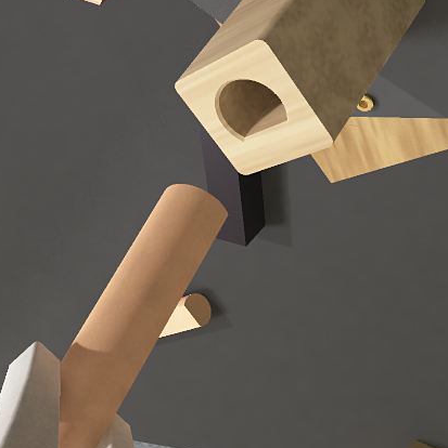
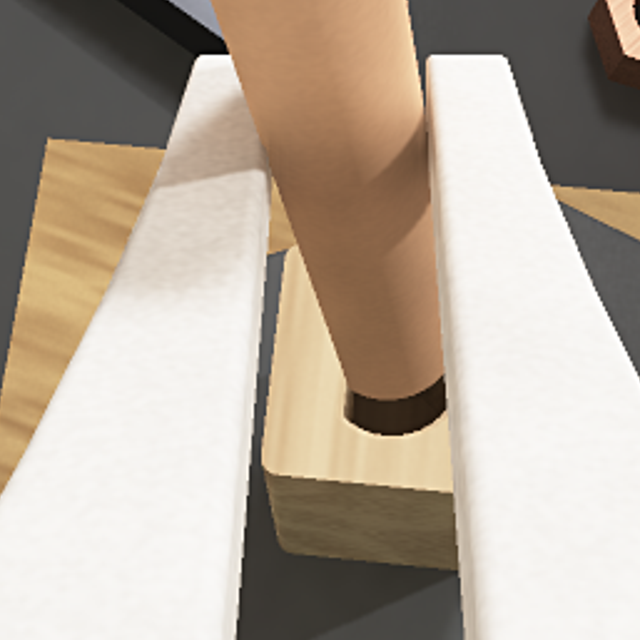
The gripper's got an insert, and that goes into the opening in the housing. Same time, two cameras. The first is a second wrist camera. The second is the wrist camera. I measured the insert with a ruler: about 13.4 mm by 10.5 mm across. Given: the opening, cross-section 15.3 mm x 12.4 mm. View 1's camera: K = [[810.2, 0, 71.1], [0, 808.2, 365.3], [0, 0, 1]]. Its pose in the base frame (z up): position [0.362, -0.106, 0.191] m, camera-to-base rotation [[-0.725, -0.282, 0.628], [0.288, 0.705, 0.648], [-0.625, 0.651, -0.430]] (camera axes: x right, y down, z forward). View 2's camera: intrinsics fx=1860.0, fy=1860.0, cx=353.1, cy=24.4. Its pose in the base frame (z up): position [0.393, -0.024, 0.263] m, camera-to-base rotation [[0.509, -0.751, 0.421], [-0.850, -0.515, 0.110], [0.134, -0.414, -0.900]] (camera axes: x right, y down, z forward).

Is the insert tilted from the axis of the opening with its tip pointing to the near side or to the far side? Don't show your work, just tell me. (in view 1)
Near side
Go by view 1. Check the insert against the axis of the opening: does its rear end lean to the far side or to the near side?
Far side
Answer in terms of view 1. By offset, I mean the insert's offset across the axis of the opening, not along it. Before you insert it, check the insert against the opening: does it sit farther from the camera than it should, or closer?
Closer
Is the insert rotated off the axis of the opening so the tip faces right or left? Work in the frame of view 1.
Left
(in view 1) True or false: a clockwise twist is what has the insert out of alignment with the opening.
False
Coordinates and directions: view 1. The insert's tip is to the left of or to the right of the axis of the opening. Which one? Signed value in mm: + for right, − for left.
2.3
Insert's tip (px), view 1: (195, 209)
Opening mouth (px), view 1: (250, 113)
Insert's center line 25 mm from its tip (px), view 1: (133, 316)
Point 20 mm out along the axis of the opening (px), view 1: (204, 177)
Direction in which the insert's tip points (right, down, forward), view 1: [0.49, -0.82, 0.31]
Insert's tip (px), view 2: (389, 330)
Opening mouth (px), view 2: (391, 365)
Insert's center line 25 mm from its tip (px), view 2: (362, 232)
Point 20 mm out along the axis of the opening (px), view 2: (394, 313)
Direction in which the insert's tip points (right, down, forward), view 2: [0.10, 0.47, 0.88]
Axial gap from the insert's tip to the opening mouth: 30.3 mm
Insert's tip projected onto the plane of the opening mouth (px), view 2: (384, 408)
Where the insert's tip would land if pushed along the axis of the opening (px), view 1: (269, 107)
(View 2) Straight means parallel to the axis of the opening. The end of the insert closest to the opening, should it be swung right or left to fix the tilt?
It should be swung left.
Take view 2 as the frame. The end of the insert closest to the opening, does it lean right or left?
It leans right.
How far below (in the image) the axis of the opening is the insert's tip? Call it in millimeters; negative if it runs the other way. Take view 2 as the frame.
4.8
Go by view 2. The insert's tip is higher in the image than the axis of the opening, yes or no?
No
